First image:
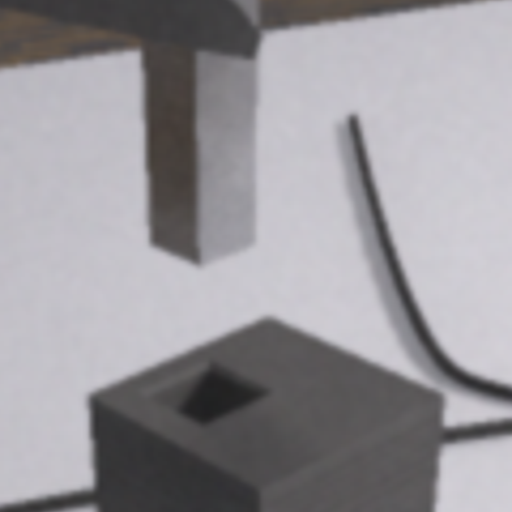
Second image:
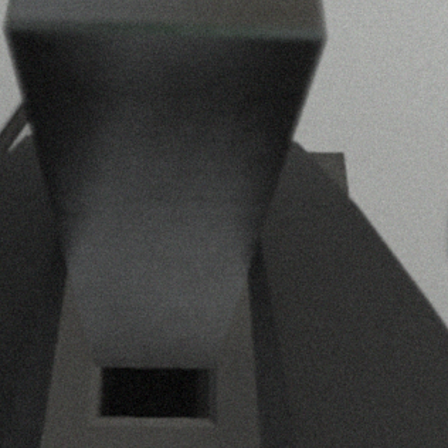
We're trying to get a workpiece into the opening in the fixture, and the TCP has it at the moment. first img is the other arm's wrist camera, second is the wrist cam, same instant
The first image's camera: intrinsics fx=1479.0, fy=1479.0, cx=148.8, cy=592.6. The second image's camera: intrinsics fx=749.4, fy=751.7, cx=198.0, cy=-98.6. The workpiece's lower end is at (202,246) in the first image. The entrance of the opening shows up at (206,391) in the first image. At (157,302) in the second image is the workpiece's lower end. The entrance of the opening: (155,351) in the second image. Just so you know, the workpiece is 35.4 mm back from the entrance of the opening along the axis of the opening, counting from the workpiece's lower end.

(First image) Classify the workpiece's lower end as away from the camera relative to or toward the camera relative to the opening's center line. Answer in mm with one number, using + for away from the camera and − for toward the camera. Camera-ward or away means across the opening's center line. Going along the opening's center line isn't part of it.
0
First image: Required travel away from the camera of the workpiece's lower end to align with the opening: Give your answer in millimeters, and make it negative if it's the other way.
0
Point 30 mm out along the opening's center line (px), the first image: (204,269)
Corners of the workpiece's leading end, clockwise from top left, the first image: (149,246), (205,224), (256,245), (199,268)
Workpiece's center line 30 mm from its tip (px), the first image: (200,106)
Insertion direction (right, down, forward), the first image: [0.04, 0.81, 0.59]
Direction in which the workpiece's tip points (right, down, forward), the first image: [0.04, 0.81, 0.59]
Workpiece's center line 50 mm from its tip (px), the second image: (162,162)
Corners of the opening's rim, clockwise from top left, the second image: (105,290), (208,292), (209,417), (95,416)
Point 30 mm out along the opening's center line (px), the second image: (156,308)
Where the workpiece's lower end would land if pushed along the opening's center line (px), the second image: (155,353)
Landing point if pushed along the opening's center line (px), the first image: (205,392)
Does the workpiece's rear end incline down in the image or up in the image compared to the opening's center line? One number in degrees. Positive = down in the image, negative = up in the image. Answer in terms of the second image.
0
